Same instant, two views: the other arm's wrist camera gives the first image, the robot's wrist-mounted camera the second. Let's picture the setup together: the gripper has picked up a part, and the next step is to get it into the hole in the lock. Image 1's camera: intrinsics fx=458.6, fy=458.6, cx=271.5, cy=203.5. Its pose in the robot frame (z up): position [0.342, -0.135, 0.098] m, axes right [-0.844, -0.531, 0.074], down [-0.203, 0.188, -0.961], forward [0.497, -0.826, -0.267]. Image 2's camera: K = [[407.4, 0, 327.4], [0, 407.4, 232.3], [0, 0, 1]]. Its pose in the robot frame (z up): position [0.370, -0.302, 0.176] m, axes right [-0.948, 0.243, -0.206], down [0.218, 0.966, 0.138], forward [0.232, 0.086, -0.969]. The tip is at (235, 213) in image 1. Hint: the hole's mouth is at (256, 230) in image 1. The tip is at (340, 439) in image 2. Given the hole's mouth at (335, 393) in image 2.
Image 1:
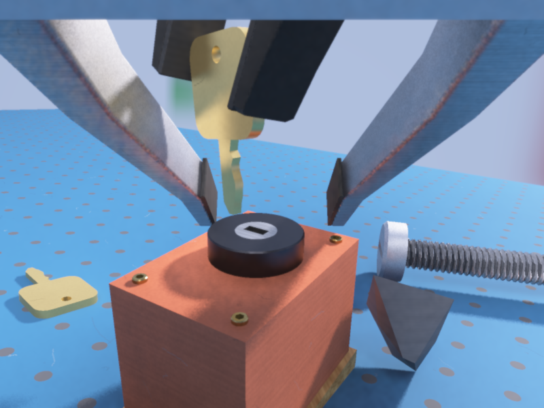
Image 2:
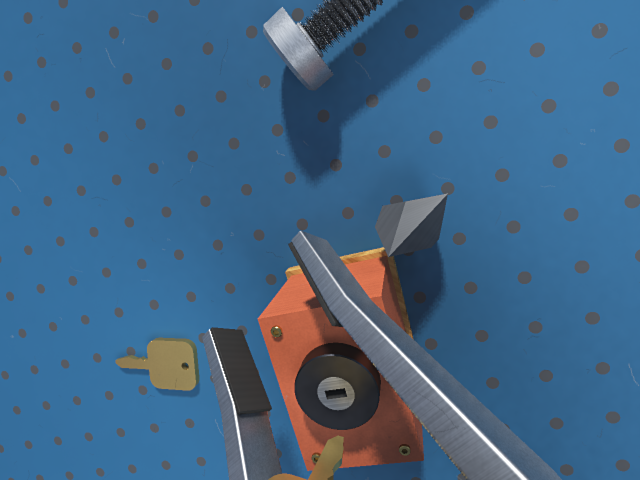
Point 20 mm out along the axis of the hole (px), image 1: (256, 163)
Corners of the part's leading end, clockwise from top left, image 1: (229, 213), (237, 211), (241, 212), (233, 214)
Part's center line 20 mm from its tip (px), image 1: (229, 137)
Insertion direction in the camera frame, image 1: [-0.02, 0.93, 0.35]
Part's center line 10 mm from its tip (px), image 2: (329, 463)
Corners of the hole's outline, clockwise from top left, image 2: (324, 390), (344, 387), (347, 396), (327, 399)
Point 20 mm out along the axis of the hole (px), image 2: (324, 438)
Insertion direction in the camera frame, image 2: [0.18, -0.24, 0.95]
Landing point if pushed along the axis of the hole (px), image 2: (344, 420)
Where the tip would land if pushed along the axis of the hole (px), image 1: (235, 243)
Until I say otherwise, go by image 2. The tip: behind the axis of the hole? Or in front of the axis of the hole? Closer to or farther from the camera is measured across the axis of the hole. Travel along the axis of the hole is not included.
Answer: Behind
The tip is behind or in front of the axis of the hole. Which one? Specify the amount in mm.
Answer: 9.0 mm behind
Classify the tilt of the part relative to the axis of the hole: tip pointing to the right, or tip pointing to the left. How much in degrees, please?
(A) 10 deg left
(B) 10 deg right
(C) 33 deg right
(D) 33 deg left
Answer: B
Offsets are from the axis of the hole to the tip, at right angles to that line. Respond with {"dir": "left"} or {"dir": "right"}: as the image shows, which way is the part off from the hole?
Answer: {"dir": "right"}
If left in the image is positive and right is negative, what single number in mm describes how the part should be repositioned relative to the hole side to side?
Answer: +4.7 mm
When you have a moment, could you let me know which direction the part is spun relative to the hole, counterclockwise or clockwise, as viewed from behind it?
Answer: Clockwise
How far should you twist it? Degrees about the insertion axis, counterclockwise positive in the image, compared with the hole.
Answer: +18
